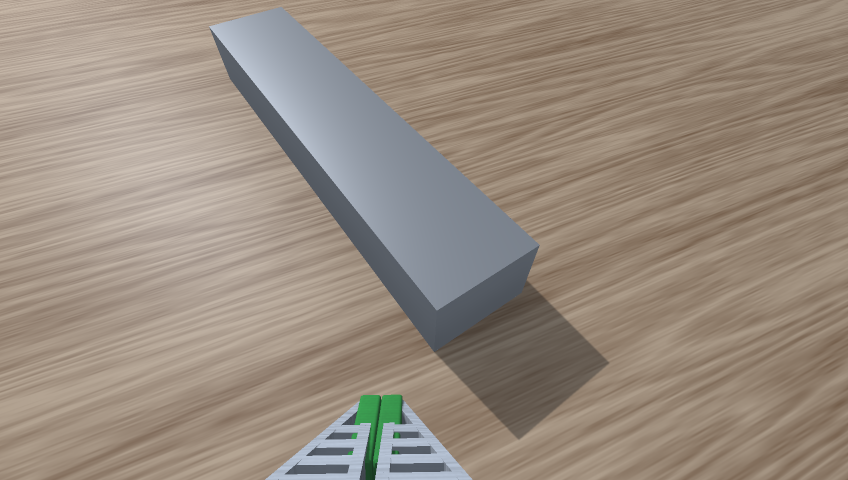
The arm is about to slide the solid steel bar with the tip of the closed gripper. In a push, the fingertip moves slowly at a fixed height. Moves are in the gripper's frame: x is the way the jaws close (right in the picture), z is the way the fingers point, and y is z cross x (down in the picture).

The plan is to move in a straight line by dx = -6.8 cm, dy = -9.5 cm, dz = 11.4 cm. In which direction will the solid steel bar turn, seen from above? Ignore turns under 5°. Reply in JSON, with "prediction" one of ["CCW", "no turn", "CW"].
{"prediction": "no turn"}

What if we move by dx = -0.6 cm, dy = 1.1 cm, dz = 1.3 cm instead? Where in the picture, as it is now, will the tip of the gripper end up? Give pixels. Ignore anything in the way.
(366, 421)
